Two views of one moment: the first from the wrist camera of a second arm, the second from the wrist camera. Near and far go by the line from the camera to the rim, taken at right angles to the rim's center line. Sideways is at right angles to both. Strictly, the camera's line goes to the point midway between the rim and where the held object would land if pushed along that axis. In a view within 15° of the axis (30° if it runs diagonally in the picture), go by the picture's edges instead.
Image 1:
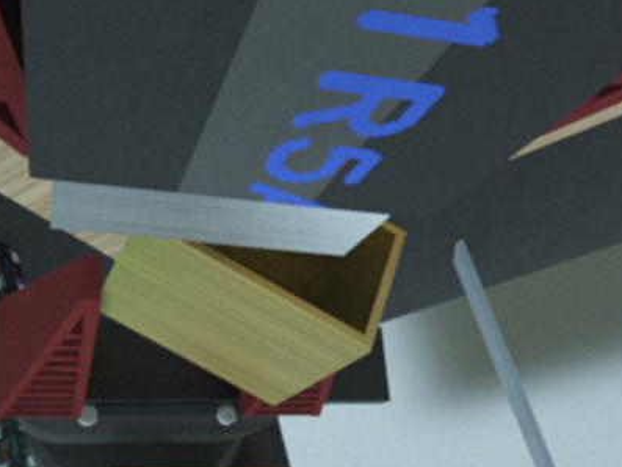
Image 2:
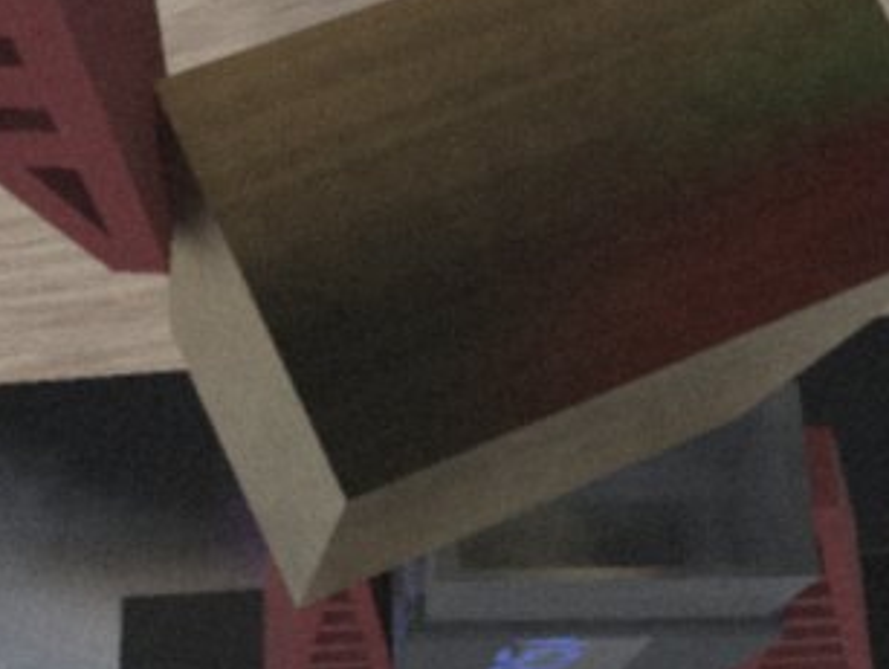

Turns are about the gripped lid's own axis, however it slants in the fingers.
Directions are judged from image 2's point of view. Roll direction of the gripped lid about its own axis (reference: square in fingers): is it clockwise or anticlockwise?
anticlockwise
